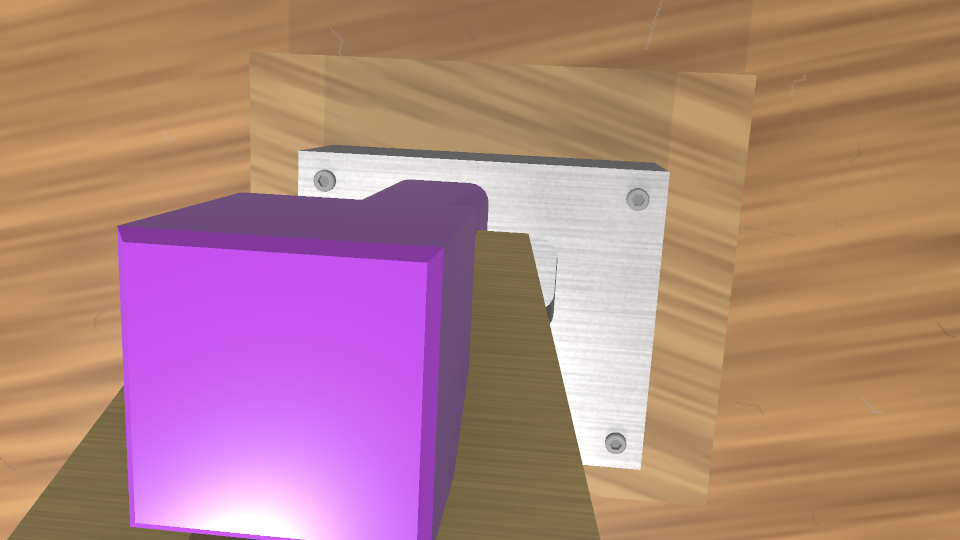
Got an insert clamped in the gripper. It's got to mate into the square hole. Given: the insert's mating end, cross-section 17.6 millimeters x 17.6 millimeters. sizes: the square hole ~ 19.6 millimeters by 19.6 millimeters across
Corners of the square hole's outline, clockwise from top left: (458, 231), (559, 238), (552, 335), (454, 327)
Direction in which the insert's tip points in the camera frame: [0.10, -0.20, 0.97]
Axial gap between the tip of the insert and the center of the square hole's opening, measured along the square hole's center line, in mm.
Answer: Can't tell exactly when looking along the axis: roughly 8 to 24 mm. A side view would settle it.
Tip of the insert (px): (437, 230)
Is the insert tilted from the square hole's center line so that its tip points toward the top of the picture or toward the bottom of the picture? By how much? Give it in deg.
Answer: 0°
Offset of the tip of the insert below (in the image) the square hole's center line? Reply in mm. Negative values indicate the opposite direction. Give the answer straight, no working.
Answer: -12
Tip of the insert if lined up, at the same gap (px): (500, 300)
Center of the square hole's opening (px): (505, 283)
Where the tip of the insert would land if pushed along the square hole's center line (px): (448, 220)
